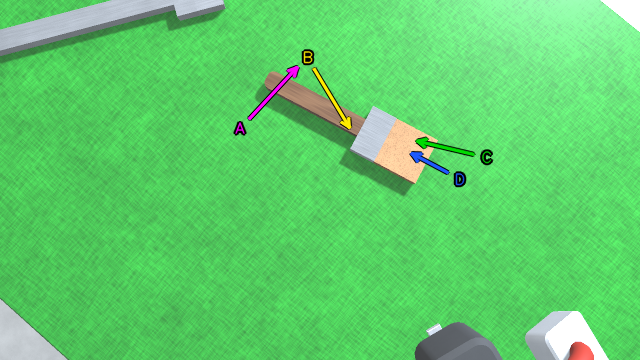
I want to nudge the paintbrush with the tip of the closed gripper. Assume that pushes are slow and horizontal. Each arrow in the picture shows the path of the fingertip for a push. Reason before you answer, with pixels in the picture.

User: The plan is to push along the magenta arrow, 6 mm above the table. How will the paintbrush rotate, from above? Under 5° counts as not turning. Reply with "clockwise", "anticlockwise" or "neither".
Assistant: Center of mass: (362, 128)
Path: (249, 118) to (296, 67)
Looking along the push, its line passes 89 mm left of the center of mass.
Pushing on the left turns it clockwise.
Answer: clockwise
